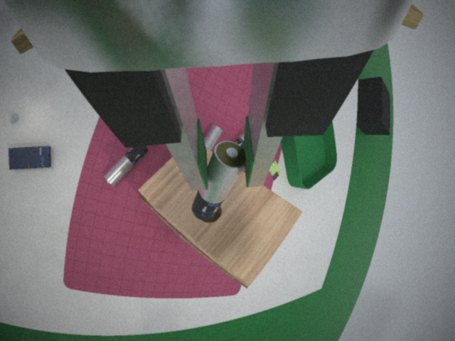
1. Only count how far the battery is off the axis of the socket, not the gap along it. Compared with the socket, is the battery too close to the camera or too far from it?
Too close
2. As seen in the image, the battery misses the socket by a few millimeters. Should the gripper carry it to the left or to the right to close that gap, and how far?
To the right, 3.9 mm
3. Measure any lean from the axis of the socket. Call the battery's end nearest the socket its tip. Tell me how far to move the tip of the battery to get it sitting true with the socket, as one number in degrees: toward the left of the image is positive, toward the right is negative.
-21°
